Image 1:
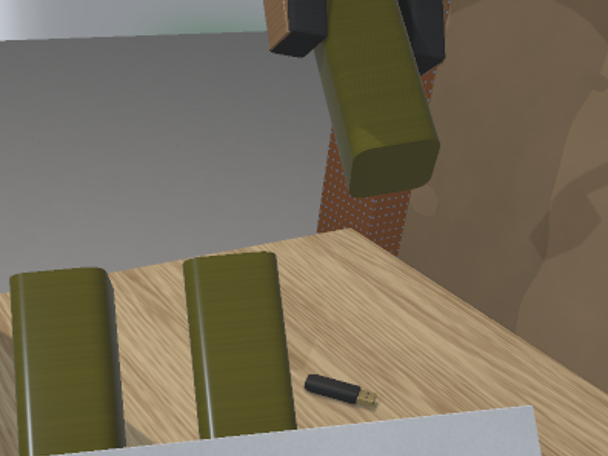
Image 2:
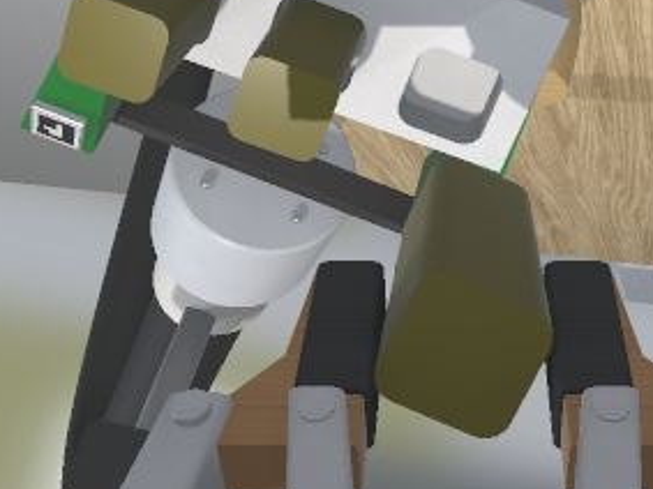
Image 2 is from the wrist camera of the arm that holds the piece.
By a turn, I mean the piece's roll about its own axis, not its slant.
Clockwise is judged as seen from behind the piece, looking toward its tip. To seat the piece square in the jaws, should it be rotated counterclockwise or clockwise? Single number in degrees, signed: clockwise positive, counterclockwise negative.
-25
